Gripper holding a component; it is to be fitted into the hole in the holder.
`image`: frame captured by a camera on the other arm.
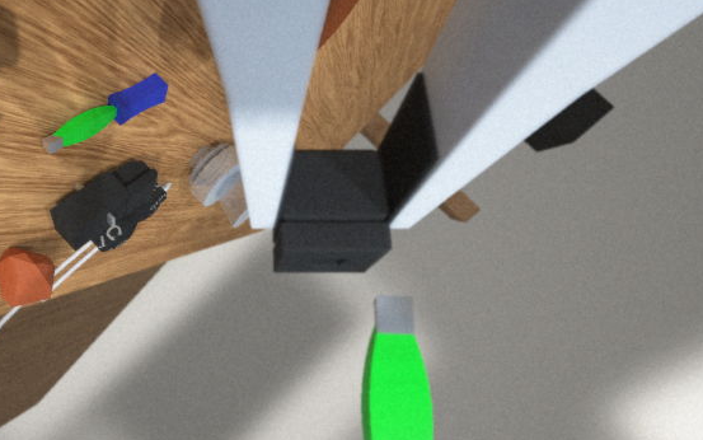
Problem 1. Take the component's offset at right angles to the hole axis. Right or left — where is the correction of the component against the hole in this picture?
Left
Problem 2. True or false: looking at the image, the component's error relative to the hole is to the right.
True
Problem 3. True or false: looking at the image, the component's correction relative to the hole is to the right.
False
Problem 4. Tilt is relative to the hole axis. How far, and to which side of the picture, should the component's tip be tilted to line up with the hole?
2° to the left
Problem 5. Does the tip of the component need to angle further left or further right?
Further left
